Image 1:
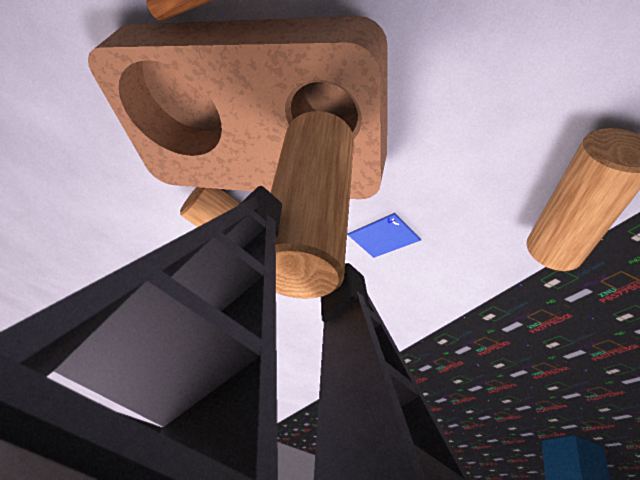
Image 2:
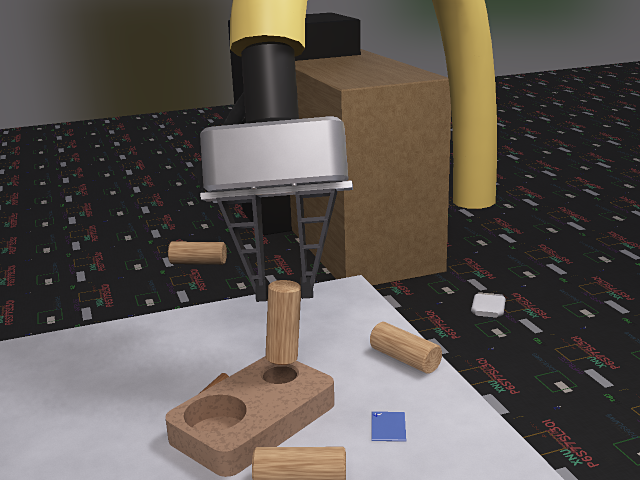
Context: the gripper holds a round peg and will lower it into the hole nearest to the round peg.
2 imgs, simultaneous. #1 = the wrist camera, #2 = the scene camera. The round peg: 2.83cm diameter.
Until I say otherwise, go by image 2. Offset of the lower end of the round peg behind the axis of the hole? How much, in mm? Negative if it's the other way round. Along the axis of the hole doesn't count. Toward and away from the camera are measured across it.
0.5
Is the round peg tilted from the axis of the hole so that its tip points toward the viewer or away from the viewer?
Toward
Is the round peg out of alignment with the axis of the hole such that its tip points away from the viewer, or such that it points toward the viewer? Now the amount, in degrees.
5.1° toward
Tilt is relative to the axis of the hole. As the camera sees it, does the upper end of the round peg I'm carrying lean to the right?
Yes
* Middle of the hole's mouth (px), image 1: (322, 116)
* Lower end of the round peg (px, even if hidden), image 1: (319, 139)
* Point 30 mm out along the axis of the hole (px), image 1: (305, 161)
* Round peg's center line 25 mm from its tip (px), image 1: (313, 180)
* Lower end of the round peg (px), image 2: (281, 358)
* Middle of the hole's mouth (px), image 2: (279, 373)
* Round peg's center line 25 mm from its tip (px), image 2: (282, 332)
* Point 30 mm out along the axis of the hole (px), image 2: (277, 343)
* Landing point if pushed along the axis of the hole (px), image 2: (282, 372)
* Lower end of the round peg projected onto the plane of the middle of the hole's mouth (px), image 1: (327, 119)
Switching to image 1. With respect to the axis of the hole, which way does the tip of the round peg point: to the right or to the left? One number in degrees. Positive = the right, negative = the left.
-7.1
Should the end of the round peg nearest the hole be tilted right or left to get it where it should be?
right
